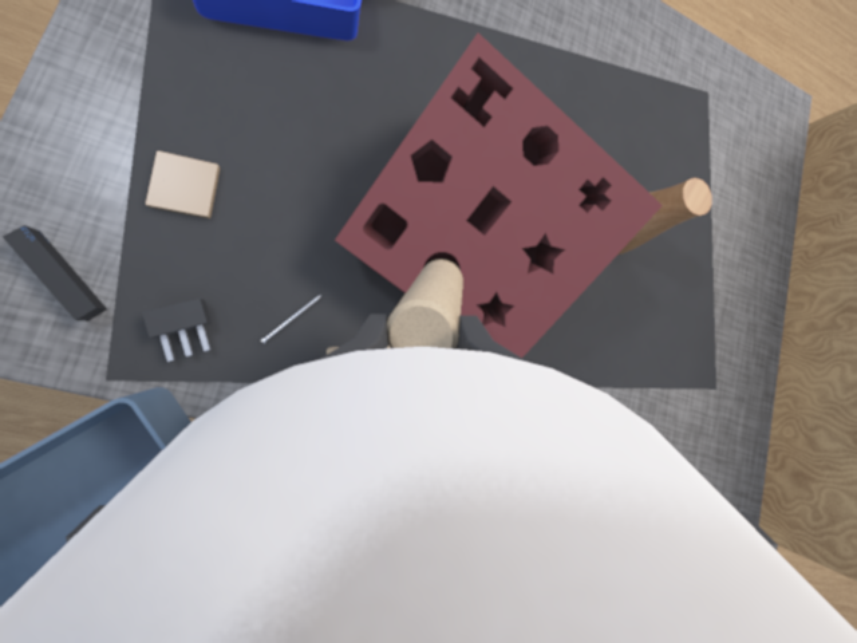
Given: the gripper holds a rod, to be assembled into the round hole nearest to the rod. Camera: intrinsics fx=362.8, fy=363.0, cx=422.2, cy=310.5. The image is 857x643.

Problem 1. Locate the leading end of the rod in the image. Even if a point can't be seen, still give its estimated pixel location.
(441, 281)
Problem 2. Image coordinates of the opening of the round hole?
(441, 270)
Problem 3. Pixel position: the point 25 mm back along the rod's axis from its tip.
(437, 290)
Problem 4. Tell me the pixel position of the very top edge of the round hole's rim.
(442, 251)
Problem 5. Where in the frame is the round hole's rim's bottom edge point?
(441, 288)
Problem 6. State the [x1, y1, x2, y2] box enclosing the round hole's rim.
[423, 251, 460, 288]
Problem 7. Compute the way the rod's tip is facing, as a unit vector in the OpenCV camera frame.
[0.12, -0.28, 0.95]
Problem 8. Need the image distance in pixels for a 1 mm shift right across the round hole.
1.4
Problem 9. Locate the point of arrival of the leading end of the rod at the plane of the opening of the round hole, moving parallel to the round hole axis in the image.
(438, 269)
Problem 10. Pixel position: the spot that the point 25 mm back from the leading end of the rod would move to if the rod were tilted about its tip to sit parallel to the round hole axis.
(443, 290)
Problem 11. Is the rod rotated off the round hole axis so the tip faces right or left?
Right
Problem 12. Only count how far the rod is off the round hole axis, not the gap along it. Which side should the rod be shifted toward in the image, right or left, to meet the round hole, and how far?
Right, 2 mm
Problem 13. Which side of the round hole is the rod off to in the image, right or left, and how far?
Left, 2 mm
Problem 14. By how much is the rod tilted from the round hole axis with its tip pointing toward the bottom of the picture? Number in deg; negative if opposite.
0.2
